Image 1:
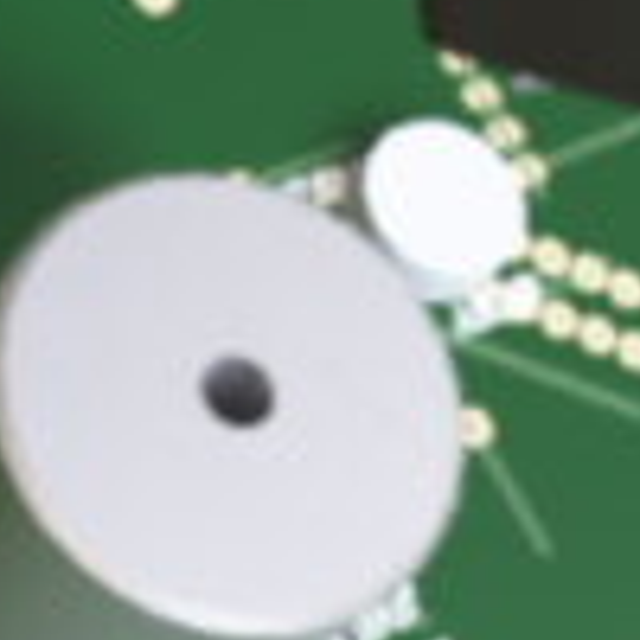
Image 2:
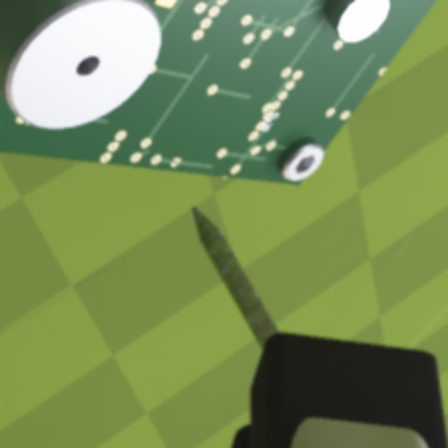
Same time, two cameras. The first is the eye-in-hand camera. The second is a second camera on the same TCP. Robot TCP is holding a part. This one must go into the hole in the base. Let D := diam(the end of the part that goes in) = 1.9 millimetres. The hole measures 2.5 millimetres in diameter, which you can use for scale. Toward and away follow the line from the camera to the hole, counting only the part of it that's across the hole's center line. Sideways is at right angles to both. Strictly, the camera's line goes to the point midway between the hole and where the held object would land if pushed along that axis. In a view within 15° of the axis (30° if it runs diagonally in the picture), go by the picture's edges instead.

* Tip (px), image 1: [516, 87]
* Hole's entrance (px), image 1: [238, 392]
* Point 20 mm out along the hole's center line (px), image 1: [517, 100]
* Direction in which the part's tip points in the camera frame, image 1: [-0.46, 0.32, 0.83]
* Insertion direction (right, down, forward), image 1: [-0.53, 0.45, 0.72]
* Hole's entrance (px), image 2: [88, 66]
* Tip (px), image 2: [193, 207]
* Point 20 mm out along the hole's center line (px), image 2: [196, 214]
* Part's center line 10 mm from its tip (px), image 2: [252, 309]
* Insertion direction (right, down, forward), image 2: [-0.56, -0.57, 0.60]
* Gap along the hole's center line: 19.7 mm
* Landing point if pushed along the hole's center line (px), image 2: [86, 61]
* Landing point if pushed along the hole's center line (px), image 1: [243, 374]

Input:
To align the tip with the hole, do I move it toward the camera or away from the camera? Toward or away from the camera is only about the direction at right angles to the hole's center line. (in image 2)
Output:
Away
